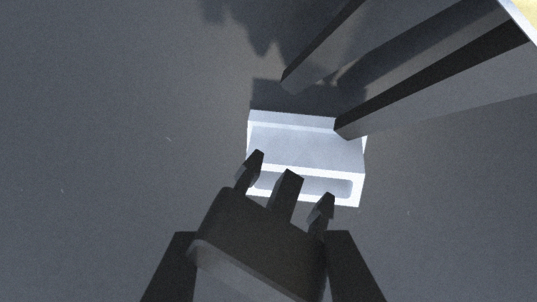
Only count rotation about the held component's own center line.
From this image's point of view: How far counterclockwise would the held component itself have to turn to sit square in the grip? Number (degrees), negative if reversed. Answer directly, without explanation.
27

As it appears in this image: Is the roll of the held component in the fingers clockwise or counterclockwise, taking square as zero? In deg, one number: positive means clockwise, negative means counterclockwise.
27

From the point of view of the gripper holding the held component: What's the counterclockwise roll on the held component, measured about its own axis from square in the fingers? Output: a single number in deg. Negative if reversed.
-27
